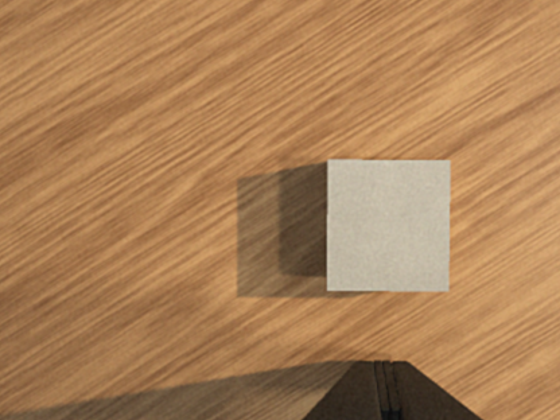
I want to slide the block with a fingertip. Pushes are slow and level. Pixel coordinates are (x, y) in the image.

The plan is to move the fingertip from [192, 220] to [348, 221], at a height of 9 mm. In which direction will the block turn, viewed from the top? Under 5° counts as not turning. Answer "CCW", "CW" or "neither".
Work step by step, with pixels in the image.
In the image, it goes mostly right.
The center of mass is at [386, 222].
The push's line passes through the center of mass.
Pushing right, through the center of mass, slides it with almost no turn.
Answer: neither
